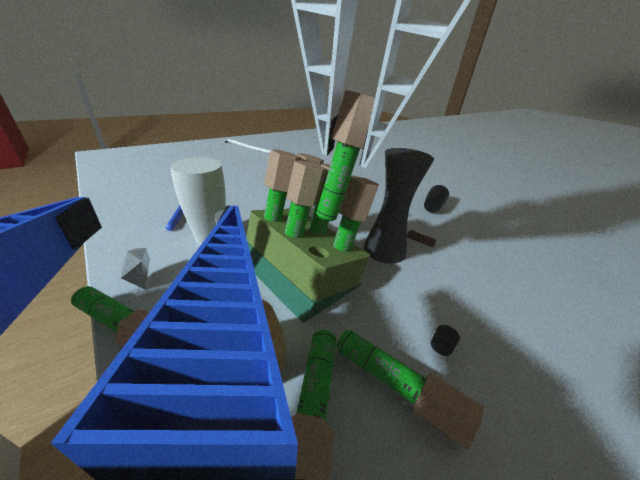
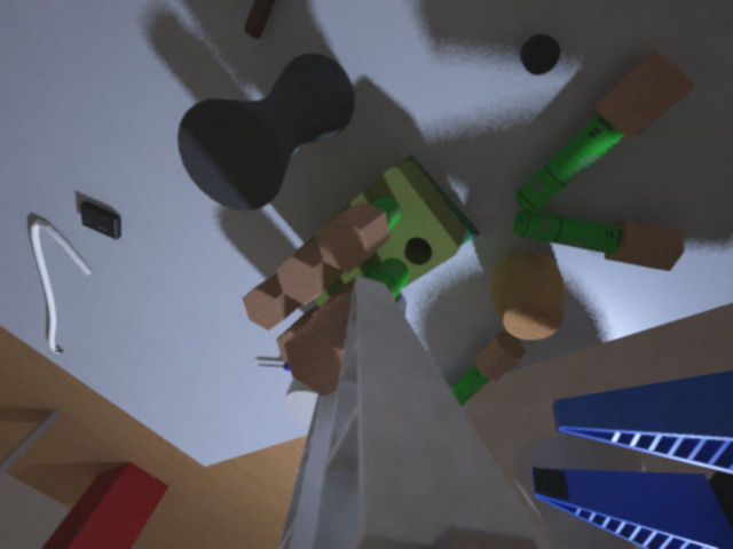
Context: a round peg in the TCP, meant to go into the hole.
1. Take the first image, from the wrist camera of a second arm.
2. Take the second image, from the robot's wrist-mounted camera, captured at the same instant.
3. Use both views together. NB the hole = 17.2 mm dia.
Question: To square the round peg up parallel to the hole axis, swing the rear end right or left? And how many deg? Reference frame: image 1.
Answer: 1 degree left
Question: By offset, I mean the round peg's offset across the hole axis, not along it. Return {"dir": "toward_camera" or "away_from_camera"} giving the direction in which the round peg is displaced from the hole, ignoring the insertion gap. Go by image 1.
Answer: {"dir": "away_from_camera"}
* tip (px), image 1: [325, 217]
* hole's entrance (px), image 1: [318, 251]
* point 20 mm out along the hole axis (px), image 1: [325, 229]
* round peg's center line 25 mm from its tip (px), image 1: [335, 186]
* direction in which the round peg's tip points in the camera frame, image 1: [-0.28, 0.87, 0.40]
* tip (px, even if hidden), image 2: [395, 271]
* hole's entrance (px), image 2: [417, 251]
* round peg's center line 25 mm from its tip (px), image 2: [378, 290]
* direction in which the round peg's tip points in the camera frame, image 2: [0.38, -0.38, 0.84]
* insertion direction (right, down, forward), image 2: [0.39, -0.39, 0.83]
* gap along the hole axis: 28 mm
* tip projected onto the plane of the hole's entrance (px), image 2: [410, 253]
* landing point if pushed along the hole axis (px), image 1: [316, 248]
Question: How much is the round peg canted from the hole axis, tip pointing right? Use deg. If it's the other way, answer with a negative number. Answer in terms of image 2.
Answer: 0
